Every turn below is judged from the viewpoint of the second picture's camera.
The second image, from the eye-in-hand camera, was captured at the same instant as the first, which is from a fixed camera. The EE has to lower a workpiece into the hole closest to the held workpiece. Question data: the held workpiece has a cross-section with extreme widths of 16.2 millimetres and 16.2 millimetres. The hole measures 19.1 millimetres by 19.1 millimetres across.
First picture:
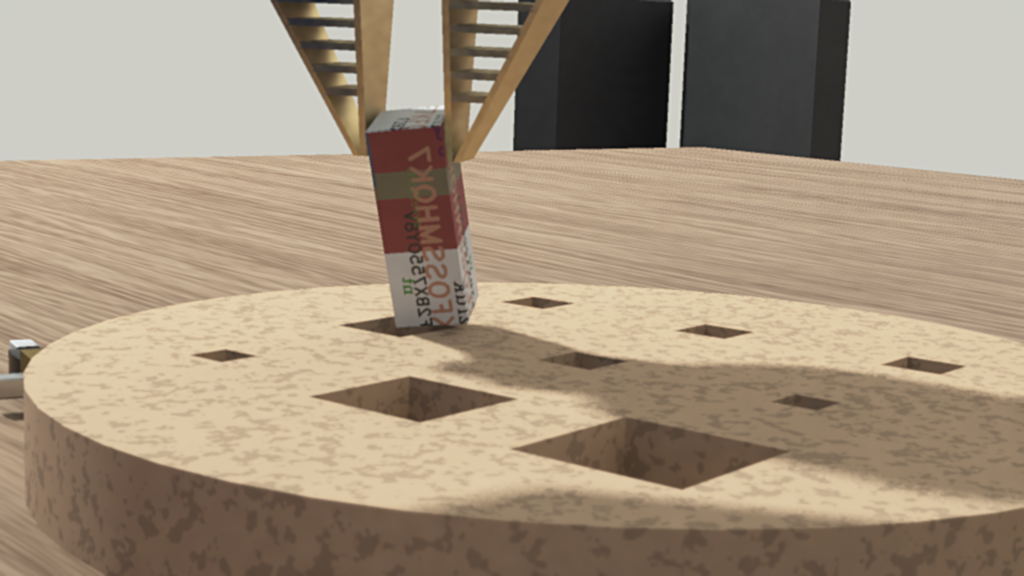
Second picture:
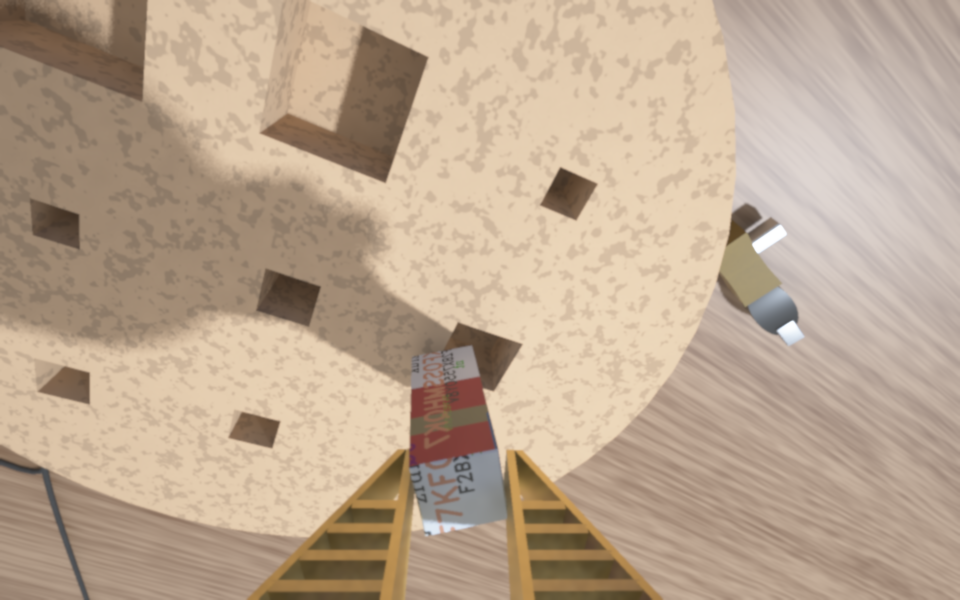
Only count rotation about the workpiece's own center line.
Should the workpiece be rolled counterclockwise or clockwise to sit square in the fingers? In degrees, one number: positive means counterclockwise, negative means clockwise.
-10
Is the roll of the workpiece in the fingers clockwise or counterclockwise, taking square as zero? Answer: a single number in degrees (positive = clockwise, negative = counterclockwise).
-10
